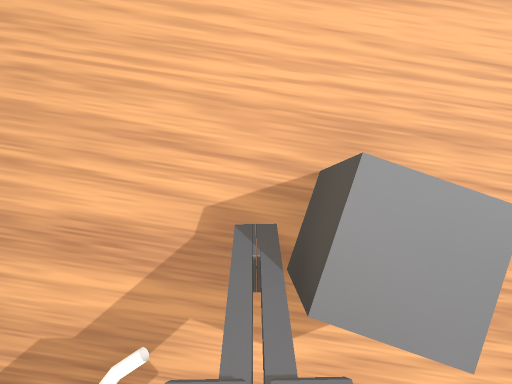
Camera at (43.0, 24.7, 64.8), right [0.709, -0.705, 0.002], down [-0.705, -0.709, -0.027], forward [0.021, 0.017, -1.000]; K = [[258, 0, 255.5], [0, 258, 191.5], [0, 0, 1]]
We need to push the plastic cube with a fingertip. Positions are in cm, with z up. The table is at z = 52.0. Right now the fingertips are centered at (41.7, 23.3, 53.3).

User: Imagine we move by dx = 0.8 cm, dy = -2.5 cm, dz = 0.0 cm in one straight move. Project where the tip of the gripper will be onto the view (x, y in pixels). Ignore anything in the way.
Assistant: (308, 268)

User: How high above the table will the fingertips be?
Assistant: 1.3 cm

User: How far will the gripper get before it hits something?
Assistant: About 0.7 cm
